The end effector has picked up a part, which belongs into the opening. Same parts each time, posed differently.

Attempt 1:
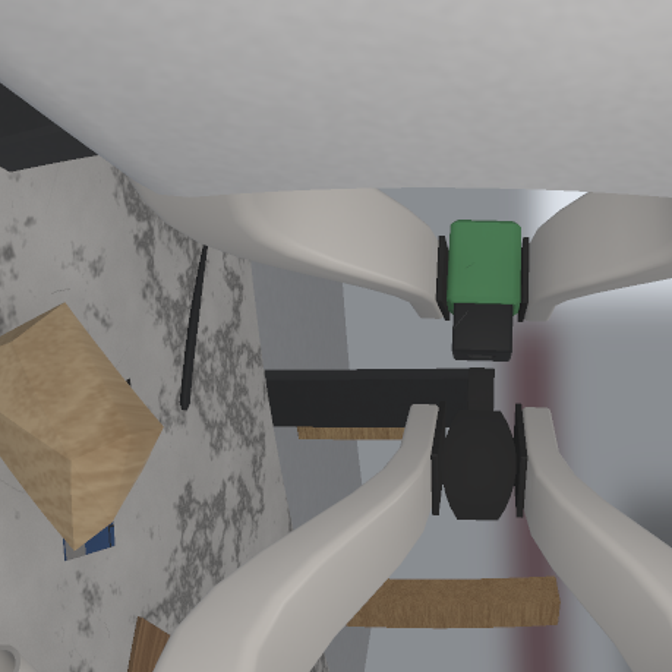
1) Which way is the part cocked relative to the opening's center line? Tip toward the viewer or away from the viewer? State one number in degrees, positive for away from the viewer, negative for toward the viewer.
0
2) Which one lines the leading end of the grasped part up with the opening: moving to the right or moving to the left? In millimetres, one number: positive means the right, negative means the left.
0
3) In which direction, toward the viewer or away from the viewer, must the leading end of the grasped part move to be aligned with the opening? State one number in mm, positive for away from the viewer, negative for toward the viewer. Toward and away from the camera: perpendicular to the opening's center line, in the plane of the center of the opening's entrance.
0
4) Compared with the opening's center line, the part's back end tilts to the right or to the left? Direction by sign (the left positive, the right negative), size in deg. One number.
0
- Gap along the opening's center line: 2 mm

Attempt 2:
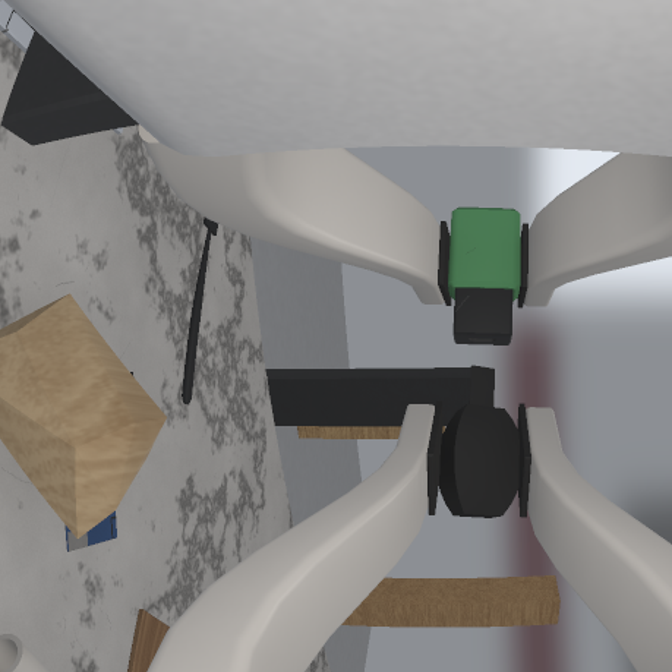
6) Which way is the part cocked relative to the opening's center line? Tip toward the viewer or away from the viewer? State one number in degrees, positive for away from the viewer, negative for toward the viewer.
8
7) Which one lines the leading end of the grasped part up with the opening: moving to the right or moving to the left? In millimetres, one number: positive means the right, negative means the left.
0
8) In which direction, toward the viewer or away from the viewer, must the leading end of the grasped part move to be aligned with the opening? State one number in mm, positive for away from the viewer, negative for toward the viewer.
0
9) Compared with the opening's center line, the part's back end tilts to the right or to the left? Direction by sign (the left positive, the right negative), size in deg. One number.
0
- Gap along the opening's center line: 6 mm

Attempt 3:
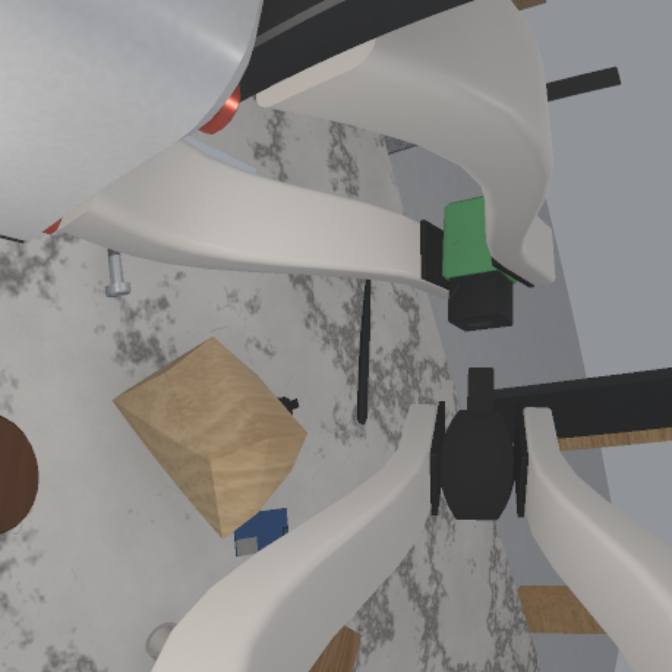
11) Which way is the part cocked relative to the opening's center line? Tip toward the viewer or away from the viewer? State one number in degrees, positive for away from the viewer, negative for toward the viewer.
-1
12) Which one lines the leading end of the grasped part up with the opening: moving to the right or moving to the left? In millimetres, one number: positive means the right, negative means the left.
0
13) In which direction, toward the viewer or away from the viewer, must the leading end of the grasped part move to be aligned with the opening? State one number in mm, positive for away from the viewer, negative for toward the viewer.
4
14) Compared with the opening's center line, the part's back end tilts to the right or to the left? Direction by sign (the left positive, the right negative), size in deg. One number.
1
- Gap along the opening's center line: 11 mm

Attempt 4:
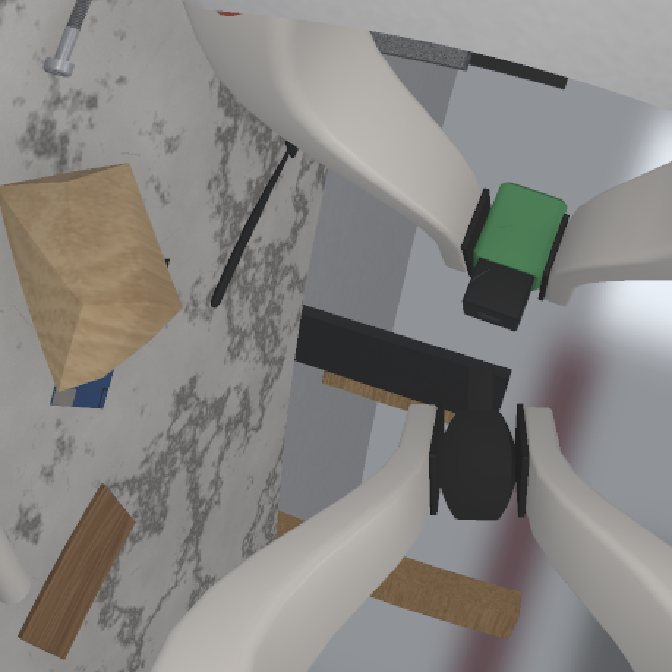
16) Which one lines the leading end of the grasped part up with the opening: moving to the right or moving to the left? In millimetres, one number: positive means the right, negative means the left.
-2
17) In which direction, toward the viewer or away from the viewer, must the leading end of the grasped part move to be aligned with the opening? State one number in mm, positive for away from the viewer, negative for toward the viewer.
-3
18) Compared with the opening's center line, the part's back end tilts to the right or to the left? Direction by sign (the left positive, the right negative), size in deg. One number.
-18
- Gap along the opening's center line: 10 mm

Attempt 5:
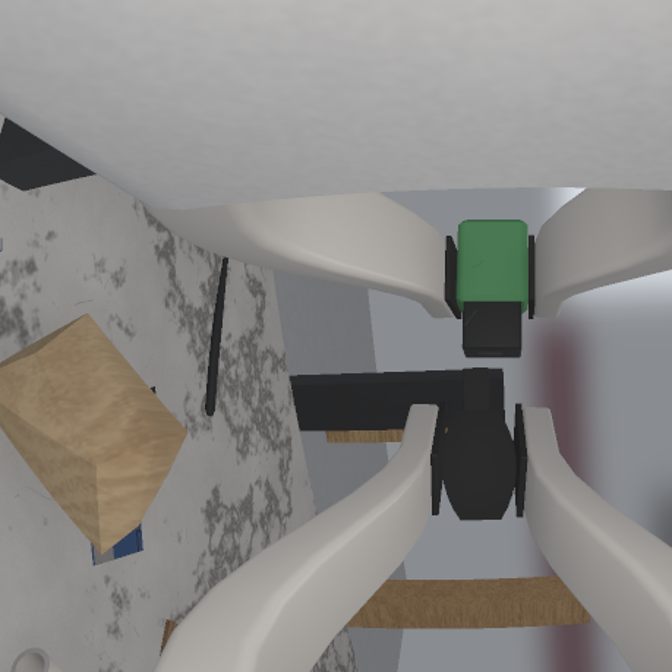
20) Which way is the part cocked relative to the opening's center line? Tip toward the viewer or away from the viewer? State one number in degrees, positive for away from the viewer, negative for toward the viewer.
0
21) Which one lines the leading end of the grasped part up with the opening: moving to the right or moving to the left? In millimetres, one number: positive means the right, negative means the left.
3
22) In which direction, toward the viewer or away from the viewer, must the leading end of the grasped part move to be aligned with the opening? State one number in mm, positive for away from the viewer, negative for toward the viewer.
2
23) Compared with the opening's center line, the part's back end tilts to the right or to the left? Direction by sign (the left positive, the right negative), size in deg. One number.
-3
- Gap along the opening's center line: 4 mm

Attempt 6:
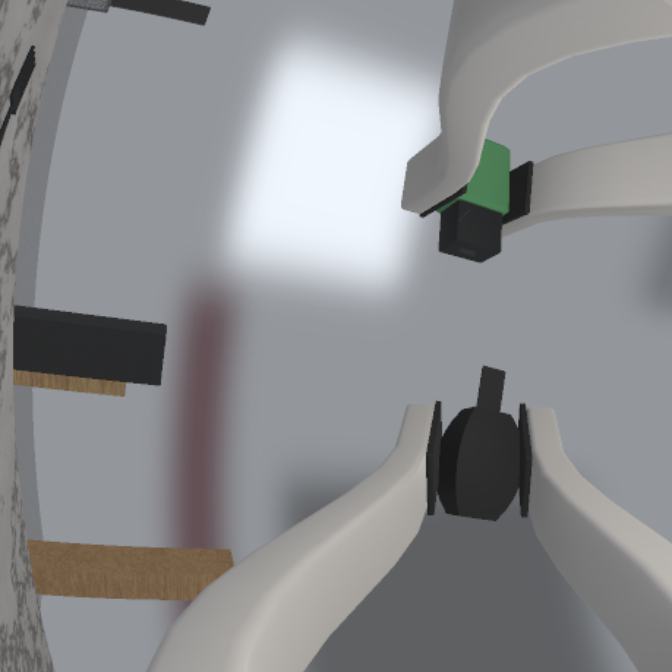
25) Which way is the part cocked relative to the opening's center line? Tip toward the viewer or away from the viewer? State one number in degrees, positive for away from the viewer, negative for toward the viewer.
3
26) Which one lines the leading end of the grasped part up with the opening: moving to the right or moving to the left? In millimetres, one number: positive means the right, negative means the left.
-6
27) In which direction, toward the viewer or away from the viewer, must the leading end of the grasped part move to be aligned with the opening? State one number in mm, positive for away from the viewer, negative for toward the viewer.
6
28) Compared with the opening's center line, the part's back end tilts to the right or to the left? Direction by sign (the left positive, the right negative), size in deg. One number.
6
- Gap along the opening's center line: 27 mm

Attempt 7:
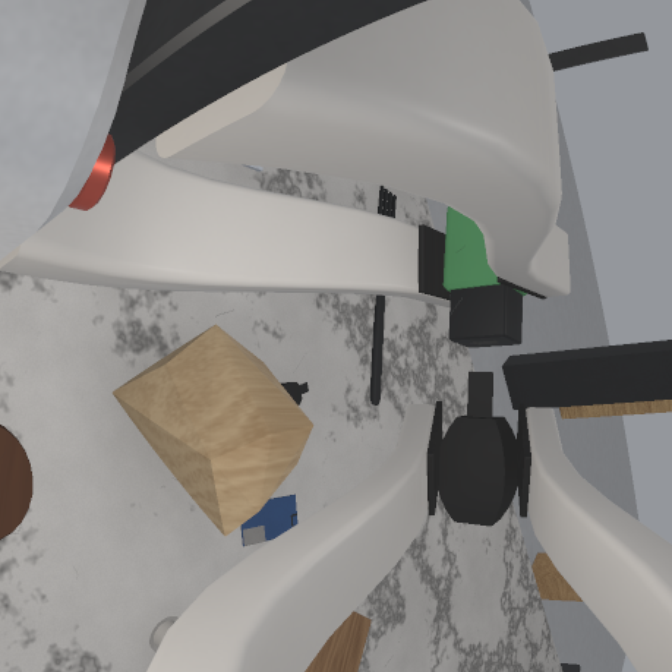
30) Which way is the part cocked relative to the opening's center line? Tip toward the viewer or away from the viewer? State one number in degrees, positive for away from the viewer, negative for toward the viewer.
-9
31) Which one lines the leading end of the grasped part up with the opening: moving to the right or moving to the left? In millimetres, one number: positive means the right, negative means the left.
0
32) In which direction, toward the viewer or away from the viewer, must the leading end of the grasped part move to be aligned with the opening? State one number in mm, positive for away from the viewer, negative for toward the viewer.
-4
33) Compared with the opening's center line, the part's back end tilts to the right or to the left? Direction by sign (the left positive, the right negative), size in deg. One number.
0
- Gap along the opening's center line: 5 mm
